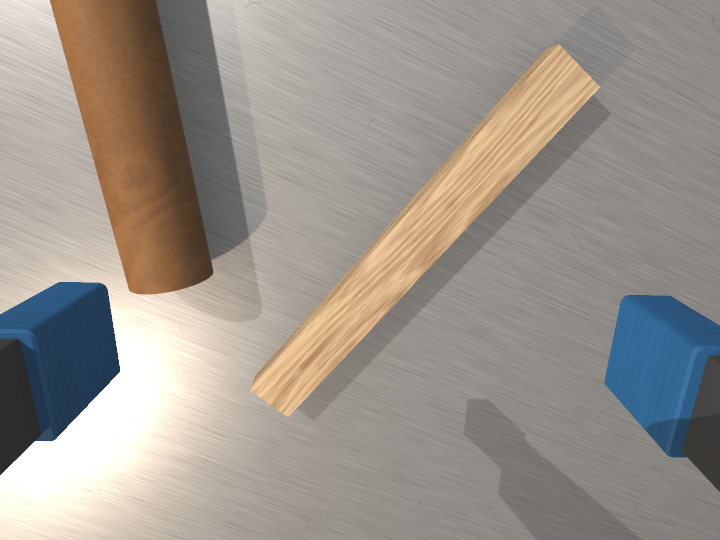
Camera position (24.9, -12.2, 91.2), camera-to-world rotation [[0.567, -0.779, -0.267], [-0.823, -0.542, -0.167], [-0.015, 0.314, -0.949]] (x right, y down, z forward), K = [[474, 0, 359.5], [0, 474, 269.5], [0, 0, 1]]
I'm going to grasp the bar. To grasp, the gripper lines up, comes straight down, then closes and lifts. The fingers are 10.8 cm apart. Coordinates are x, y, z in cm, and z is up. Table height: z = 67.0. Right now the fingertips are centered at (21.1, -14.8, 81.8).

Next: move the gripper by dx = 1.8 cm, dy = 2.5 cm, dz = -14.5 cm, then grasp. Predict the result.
A finger hits the bar on the way in.

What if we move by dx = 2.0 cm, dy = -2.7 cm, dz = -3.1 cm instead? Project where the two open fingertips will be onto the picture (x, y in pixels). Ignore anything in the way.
(290, 279) and (678, 288)
